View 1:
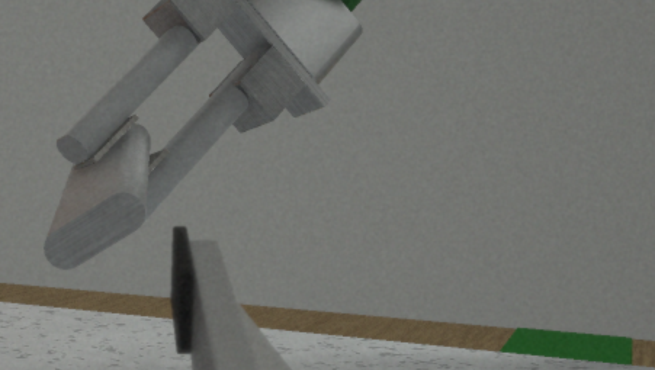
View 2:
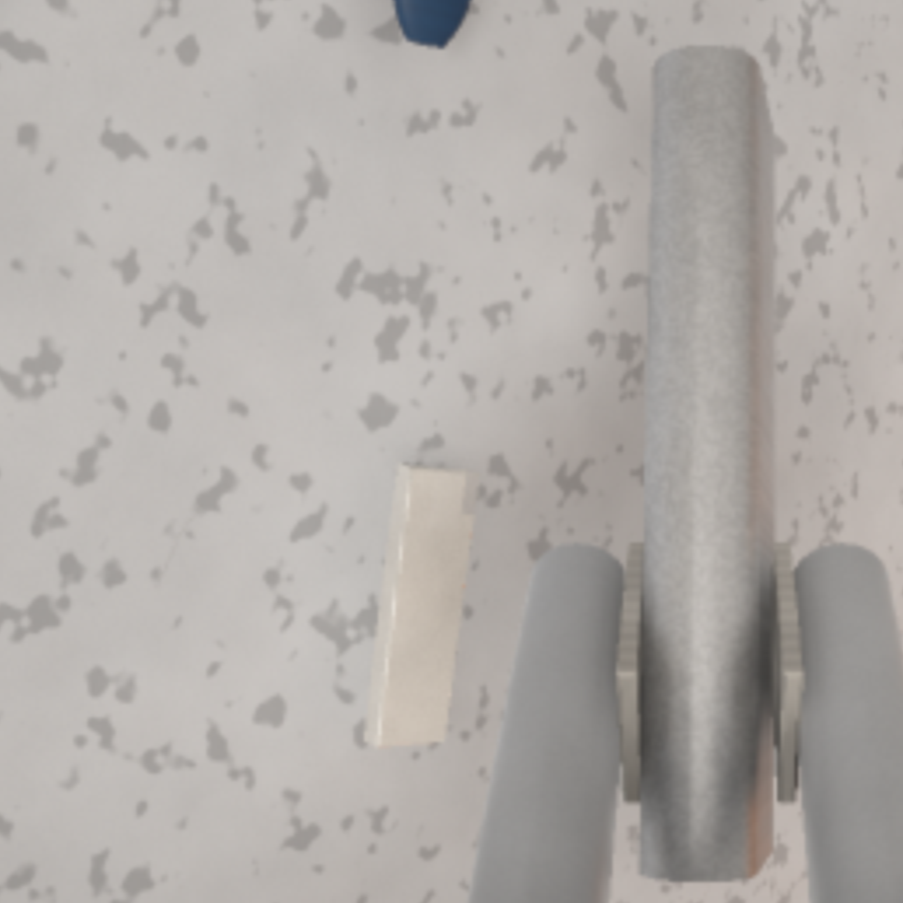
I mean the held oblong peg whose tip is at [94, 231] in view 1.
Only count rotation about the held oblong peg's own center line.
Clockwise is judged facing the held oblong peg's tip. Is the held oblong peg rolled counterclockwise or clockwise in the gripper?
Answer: clockwise

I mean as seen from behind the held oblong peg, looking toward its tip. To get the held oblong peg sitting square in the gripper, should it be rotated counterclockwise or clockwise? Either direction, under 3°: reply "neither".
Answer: clockwise

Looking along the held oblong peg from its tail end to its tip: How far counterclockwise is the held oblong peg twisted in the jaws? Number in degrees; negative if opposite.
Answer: 7

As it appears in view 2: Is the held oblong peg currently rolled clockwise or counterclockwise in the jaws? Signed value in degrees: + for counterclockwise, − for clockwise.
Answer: 7
